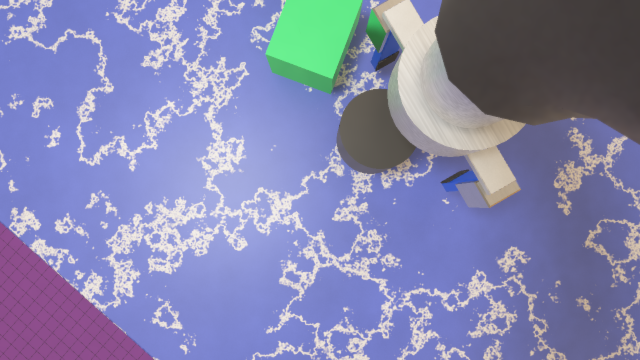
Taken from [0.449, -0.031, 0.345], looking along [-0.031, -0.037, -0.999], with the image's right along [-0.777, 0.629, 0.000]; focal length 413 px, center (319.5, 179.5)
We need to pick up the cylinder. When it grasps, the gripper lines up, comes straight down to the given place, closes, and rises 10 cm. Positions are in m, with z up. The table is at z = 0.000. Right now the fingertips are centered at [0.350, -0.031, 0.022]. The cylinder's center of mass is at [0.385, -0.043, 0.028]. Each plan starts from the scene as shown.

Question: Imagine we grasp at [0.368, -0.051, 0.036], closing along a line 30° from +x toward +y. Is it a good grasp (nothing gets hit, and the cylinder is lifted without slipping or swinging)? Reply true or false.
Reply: true

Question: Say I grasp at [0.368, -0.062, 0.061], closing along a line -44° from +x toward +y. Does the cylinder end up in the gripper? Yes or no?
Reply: No

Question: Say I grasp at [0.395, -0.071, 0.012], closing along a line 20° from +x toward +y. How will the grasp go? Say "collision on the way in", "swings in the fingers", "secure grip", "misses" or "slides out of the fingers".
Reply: slides out of the fingers

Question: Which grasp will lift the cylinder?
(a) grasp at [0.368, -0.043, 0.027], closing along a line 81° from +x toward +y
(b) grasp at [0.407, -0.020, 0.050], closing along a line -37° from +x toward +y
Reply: (a)

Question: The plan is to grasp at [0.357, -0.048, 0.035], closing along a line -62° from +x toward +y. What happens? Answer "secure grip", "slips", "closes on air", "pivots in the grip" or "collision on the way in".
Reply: collision on the way in

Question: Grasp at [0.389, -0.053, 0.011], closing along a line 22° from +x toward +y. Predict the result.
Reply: It's held firmly, and lifts cleanly.

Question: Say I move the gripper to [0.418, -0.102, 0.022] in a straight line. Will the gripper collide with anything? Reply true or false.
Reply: true

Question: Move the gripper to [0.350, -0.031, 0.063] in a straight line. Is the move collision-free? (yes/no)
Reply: yes
